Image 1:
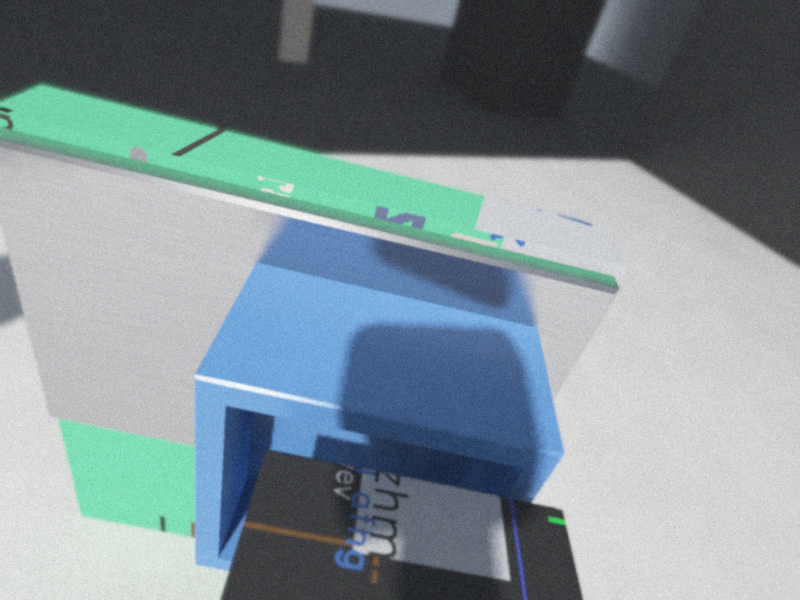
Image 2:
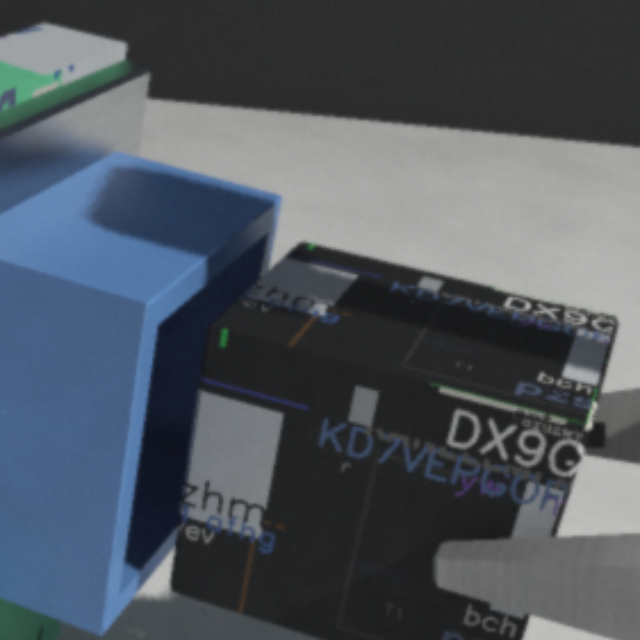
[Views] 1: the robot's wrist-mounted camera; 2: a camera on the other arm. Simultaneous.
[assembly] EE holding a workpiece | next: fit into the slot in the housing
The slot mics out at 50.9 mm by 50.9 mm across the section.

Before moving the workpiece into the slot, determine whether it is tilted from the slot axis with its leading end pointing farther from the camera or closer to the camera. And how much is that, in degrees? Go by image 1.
1 degree farther
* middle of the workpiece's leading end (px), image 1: (383, 554)
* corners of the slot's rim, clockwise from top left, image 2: (157, 325), (269, 231), (224, 471), (118, 596)
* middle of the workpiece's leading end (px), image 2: (234, 409)
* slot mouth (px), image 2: (195, 409)

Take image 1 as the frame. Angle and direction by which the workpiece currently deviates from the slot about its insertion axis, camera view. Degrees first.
2° clockwise

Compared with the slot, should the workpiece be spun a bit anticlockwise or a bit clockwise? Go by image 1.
anticlockwise
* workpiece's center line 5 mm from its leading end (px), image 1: (381, 581)

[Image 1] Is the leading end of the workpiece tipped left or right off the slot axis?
left

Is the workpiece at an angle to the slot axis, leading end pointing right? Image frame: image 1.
no
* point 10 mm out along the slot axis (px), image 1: (343, 570)
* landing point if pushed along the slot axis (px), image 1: (385, 530)
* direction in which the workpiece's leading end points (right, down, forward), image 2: [-0.92, -0.29, 0.26]
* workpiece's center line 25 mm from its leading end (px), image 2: (368, 446)
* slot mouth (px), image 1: (351, 519)
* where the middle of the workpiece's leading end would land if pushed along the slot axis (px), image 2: (209, 401)

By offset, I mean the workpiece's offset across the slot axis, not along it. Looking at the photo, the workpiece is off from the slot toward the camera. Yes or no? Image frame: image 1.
No

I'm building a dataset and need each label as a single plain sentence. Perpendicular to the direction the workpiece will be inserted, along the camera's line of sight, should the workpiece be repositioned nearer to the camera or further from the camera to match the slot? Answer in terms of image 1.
It should be repositioned nearer to the camera.
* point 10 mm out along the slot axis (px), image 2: (248, 425)

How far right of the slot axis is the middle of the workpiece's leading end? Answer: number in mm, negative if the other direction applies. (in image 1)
+6.9

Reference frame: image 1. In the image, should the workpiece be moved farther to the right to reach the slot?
No

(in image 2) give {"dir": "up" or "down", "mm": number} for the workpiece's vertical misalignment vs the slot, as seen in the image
{"dir": "up", "mm": 2.0}

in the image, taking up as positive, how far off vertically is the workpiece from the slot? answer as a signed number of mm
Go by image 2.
+2.0 mm
